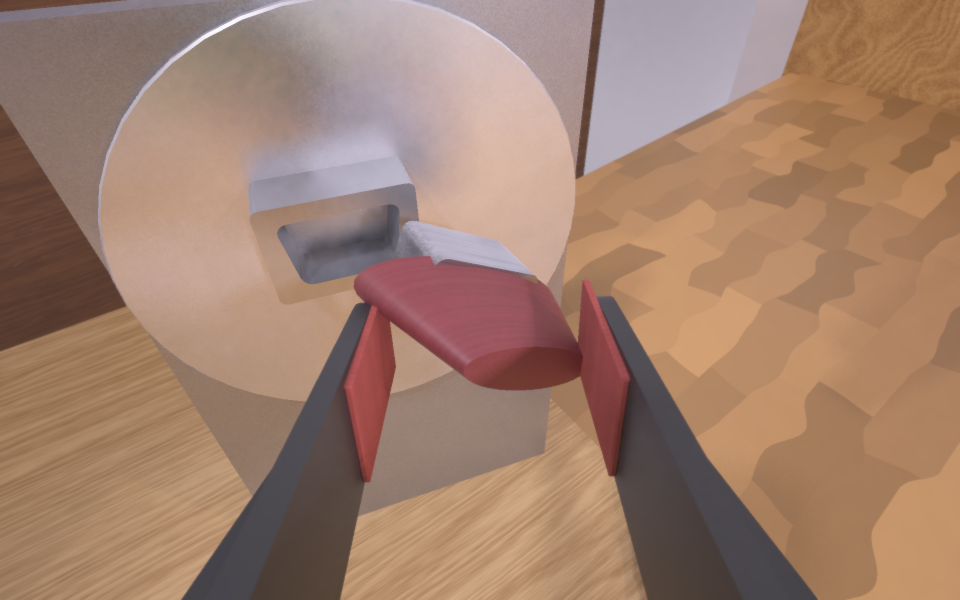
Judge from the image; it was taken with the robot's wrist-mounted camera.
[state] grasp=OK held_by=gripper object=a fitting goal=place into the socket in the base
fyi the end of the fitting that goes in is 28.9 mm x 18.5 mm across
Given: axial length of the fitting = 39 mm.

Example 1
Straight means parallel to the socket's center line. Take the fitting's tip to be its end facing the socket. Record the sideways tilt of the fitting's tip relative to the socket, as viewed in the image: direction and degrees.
Left, 10°
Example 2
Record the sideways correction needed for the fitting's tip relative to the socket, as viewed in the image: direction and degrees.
Right, 10°
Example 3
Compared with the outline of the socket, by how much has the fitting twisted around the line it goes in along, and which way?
Clockwise, 32°.
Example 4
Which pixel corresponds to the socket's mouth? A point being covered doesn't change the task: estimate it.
(345, 246)
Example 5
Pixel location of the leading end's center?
(440, 262)
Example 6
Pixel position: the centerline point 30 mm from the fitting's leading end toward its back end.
(507, 340)
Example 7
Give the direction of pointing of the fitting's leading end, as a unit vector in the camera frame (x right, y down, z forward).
[-0.49, -0.56, 0.66]
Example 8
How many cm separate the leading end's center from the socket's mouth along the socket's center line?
1.46 cm
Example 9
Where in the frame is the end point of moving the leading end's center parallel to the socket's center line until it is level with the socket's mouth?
(424, 230)
